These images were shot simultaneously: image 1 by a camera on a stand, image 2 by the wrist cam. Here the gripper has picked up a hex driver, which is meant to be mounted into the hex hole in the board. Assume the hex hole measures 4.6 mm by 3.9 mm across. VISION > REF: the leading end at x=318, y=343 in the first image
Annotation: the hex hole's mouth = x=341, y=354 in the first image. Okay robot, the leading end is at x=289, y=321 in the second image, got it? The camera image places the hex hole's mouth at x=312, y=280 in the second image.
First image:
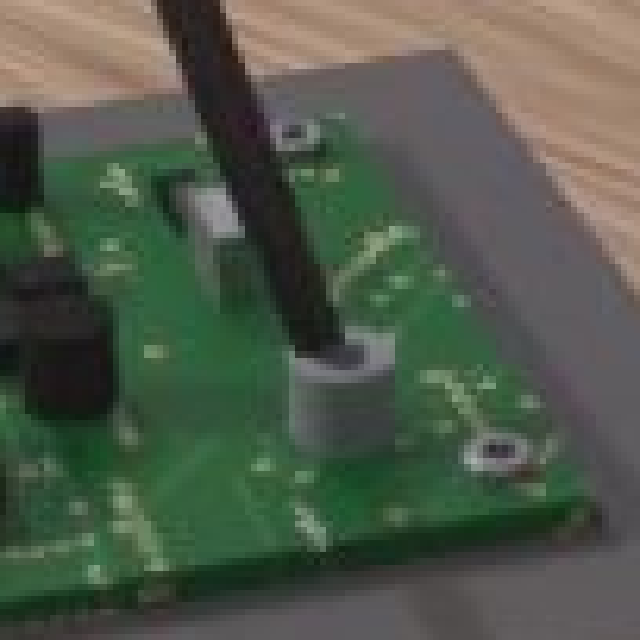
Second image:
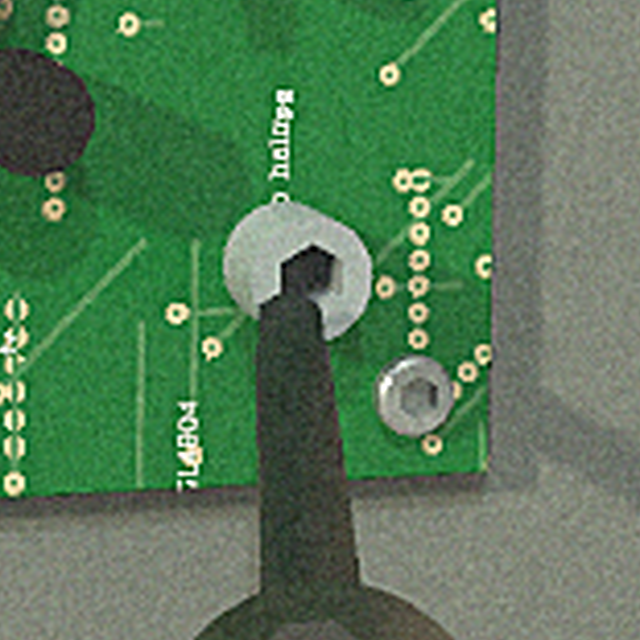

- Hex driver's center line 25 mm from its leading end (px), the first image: x=205, y=49
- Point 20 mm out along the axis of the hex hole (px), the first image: x=332, y=99
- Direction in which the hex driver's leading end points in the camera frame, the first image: [0.33, 0.83, 0.45]
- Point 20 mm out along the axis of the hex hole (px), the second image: x=425, y=346
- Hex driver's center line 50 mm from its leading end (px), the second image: x=308, y=550
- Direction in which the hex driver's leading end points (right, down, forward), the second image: [0.02, -0.04, 1.00]
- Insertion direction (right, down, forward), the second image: [-0.27, -0.04, 0.96]
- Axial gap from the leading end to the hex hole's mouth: 2.4 mm
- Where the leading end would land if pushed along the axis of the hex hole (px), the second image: x=277, y=314
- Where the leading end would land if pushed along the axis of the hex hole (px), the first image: x=320, y=373
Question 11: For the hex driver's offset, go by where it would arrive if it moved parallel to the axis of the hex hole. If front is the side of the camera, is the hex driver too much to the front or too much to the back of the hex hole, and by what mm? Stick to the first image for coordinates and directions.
Too much to the front, 2.5 mm.
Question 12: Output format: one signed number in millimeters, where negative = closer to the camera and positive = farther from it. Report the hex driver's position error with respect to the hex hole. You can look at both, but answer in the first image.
-2.5
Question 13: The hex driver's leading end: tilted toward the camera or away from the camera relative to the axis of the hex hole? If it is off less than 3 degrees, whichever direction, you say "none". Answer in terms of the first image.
Away
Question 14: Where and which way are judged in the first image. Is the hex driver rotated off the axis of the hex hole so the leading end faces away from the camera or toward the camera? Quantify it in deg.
Away, 5 degrees
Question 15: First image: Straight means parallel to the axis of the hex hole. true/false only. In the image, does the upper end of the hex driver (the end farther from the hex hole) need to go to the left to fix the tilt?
false
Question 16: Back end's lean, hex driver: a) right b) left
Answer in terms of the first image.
b
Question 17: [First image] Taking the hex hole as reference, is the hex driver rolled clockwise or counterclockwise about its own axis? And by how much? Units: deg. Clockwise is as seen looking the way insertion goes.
0 degrees
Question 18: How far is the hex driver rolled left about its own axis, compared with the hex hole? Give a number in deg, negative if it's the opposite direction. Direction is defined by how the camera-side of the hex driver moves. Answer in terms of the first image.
0
